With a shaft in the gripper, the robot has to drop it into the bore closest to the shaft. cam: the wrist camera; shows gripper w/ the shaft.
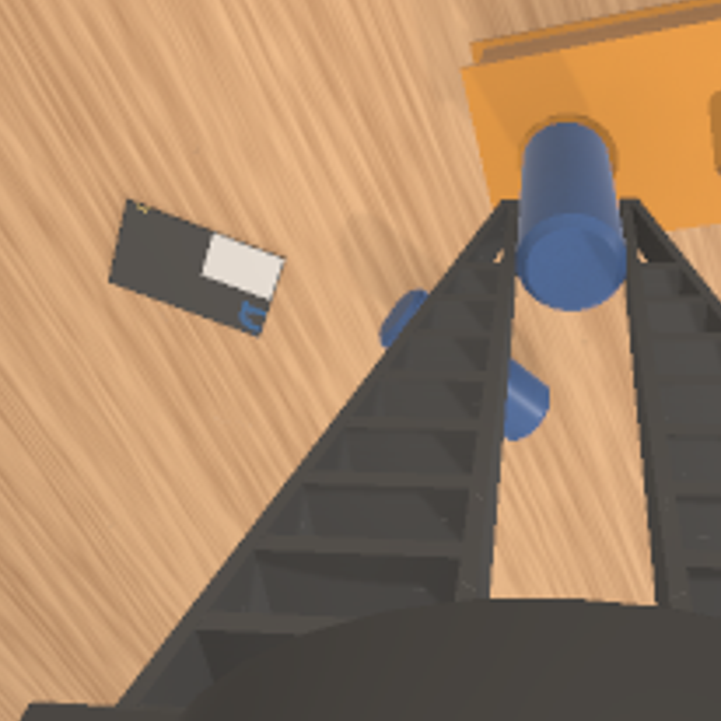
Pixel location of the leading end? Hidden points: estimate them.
(565, 160)
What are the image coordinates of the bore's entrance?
(567, 162)
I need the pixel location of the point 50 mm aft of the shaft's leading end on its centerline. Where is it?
(570, 255)
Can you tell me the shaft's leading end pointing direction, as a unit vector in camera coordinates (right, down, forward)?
[0.08, -0.42, 0.90]
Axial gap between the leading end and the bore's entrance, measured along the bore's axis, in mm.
3.9 mm
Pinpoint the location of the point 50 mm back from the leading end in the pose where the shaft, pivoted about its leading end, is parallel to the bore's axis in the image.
(569, 255)
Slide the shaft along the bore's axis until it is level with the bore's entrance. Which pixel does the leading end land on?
(565, 154)
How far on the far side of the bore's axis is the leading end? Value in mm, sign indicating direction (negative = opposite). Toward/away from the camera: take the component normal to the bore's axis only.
-2.1
